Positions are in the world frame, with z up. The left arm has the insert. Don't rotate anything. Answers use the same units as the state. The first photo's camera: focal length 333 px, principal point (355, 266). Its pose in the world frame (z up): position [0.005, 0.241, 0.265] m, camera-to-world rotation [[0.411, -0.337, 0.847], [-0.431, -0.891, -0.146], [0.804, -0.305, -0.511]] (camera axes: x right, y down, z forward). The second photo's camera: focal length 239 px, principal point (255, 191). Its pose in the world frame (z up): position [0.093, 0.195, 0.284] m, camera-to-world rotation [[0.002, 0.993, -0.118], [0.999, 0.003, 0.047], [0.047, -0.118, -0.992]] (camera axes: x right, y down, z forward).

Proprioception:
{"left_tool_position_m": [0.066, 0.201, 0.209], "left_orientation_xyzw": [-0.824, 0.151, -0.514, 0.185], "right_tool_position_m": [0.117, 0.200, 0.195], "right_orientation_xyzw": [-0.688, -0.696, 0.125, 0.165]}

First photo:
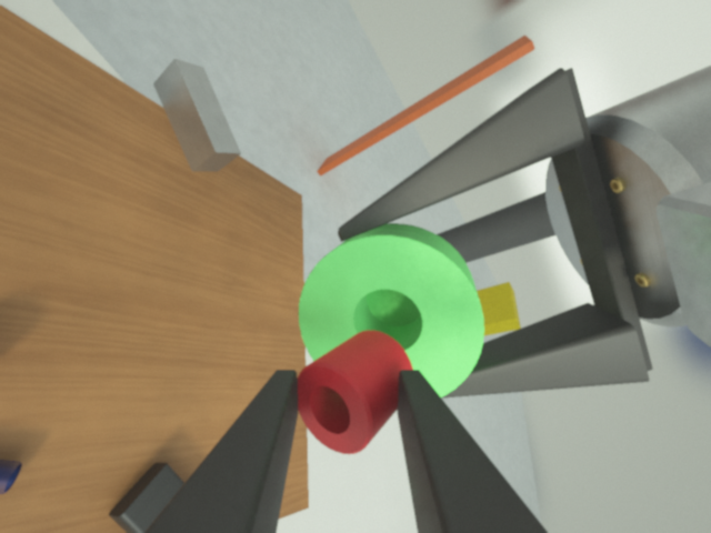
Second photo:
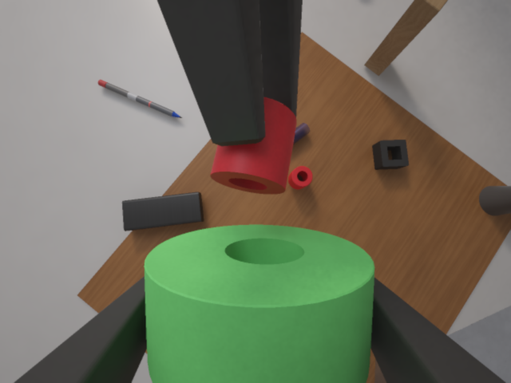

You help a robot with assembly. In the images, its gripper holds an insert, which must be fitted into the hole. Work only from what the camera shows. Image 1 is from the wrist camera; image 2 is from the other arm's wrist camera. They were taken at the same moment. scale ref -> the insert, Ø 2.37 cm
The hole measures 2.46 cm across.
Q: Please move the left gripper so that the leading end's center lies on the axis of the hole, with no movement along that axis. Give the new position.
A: [0.066, 0.206, 0.211]
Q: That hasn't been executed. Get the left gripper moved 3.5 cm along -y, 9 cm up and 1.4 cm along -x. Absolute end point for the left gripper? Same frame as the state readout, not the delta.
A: [0.052, 0.166, 0.299]
